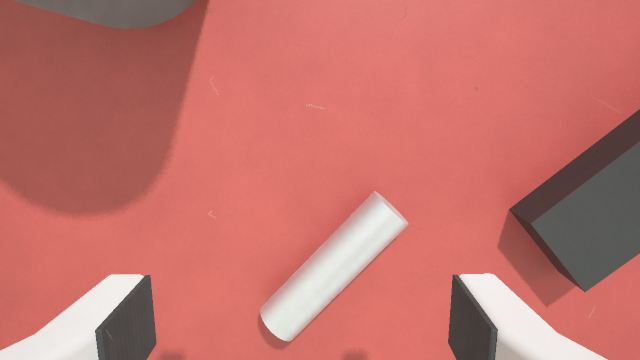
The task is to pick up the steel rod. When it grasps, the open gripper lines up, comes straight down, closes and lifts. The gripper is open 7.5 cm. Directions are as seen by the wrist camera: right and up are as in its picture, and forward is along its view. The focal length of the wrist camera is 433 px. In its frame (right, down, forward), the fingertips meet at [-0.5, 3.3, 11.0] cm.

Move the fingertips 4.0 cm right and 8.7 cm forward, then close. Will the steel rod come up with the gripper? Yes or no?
No

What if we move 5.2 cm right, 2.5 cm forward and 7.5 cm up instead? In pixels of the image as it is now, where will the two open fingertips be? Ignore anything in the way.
[350, 43] and [591, 42]

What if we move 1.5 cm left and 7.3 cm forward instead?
[184, 257] and [362, 257]
